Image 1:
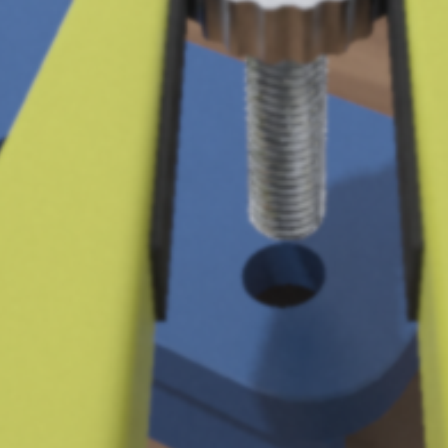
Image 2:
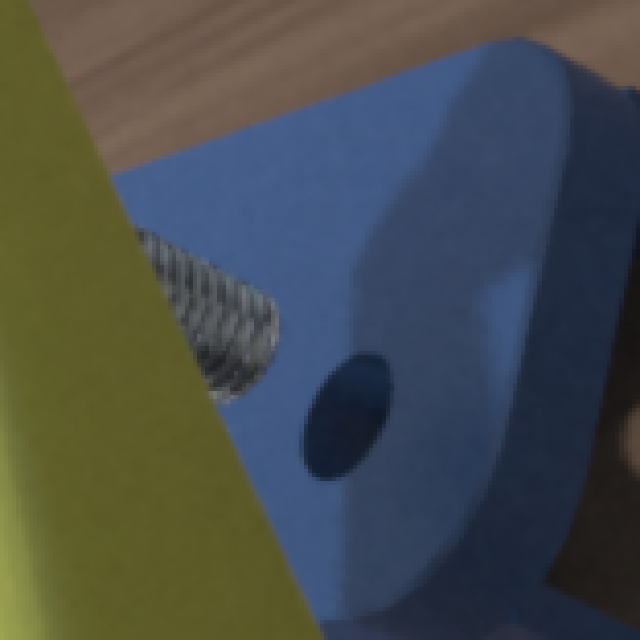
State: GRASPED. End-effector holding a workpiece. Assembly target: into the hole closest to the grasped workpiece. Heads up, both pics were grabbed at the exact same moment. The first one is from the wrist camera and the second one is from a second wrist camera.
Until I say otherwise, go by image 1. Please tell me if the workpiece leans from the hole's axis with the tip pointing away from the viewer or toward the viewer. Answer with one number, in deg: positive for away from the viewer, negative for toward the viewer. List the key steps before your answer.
If it were straight, the workpiece would be seen about 43° from end-on
It's seen about 40° from end-on
Its back end leans 43 - 40 = 3° toward the viewer, so its tip points away from the viewer
Final answer: 3
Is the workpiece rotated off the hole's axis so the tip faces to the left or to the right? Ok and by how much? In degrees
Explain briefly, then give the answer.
Tip at [286, 213]
20 mm back along its center line: [286, 77]
If it were straight, that would be at [275, 68]
The difference has a component of 10.4 px to the right
At about 10.37 px/mm, that's 10.4 / 10.37 = 1.0 mm
Its back end leans asin(1.0 / 20) = 3° that way, so its tip points to the left
Final answer: Left, 3°
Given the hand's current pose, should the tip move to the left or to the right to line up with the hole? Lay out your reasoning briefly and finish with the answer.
Tip at [286, 213], hole at [283, 274]
Gap along the axis ≈ 9.1 mm
Pushed straight in, it lands at [291, 272]
Its miss has a component of 7.9 px to the right
Scale that way ≈ 9.36 px/mm
Offset = 7.9 / 9.36 = 0.8 mm
Final answer: Left
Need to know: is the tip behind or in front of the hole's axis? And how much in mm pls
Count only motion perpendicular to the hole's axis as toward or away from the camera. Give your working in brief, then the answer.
Image 1: tip at [286, 213], hole at [283, 274]
Image 2: tip at [241, 348], hole at [346, 415]
Let g be the gap along the axis, d the offset away from image 1's camera, and s the offset to the right in image 1
s ≈ 0.8 mm
In image 1 it looks 6.1 mm out along the axis: 0.66 g + 0.75 d = 6.1
In image 2 it looks -0.8 mm across the axis (down is positive): -0.55 d - 0.84 s = -0.8
Solving: g = 9.0 mm, d = 0.2 mm
Final answer: Behind, 0.2 mm
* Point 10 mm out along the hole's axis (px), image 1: [278, 209]
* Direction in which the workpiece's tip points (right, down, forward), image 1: [0.00, 0.78, 0.62]
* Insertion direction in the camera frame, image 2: [0.85, 0.45, 0.28]
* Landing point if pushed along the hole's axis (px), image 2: [354, 405]
